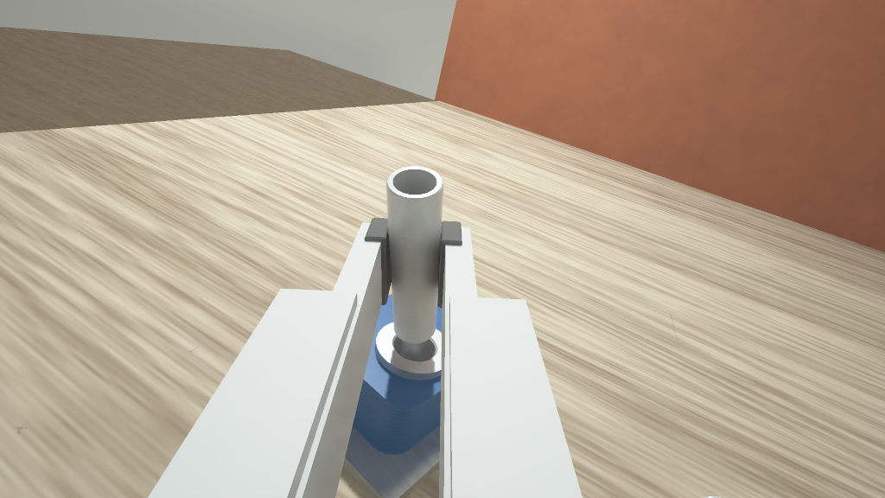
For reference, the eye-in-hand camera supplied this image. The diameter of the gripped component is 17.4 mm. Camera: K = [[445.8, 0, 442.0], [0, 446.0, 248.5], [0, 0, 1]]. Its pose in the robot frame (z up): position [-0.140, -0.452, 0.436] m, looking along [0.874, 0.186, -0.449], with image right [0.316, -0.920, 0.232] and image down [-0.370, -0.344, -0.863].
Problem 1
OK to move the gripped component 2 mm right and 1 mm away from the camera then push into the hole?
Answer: No. Swing the gripped component's rear end 9° right and 18° away from the camera, pivoting on its leading end. Then make that move, and push it straight in.
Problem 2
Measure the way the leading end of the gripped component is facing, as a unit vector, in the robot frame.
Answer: [0.32, -0.08, -0.94]
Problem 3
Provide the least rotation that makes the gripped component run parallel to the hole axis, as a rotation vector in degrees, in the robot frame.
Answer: [5, 19, 0]
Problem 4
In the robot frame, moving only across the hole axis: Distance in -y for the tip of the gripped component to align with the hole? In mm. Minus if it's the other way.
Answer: 2
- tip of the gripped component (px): [414, 325]
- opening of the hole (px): [415, 345]
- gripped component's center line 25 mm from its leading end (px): [414, 285]
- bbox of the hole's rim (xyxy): [394, 331, 435, 360]
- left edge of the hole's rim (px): [394, 339]
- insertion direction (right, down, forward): [-0.23, 0.86, 0.45]
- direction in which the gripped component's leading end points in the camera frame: [-0.04, 0.72, 0.69]
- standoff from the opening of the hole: 10 mm
